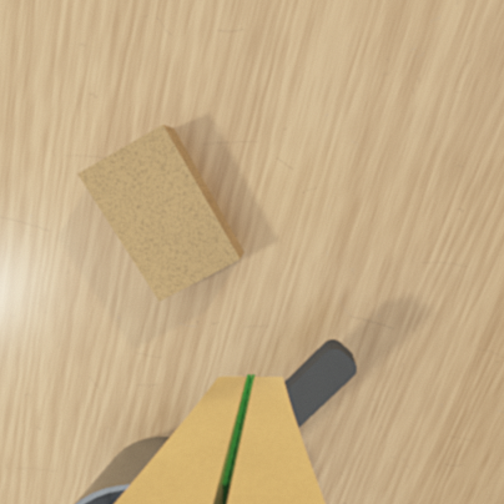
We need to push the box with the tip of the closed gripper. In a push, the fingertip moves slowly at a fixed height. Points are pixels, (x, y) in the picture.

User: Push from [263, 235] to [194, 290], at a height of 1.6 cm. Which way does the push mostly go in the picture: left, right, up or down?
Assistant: left

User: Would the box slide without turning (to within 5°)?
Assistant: No
